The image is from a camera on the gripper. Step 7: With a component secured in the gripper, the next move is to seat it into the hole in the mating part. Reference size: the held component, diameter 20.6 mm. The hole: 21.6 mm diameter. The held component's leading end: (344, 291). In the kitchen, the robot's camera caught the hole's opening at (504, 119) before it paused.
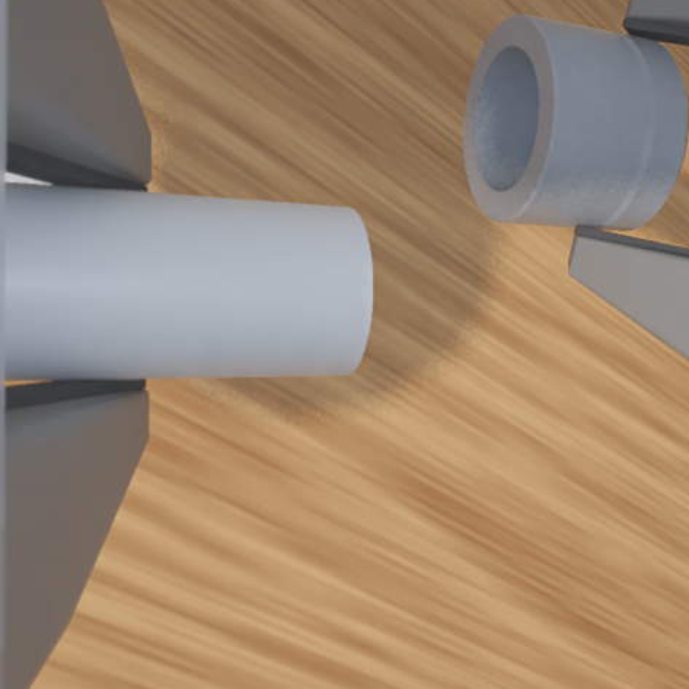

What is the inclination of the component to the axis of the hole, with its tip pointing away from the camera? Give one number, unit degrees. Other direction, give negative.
0
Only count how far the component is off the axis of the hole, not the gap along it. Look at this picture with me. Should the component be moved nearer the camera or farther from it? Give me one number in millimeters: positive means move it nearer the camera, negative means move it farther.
-18.7 mm
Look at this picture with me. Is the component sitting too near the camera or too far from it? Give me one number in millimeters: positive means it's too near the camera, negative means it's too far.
+18.7 mm
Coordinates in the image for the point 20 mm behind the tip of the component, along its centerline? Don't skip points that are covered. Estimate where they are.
(169, 286)
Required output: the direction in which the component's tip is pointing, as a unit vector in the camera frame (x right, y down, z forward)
[0.85, 0.00, 0.52]
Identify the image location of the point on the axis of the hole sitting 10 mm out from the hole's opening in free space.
(442, 111)
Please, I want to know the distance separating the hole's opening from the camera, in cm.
15.3 cm
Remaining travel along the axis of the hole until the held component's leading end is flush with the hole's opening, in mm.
29.2 mm
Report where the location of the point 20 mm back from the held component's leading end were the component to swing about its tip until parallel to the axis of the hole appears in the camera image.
(169, 286)
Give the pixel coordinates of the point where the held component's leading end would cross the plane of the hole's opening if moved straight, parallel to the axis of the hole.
(552, 297)
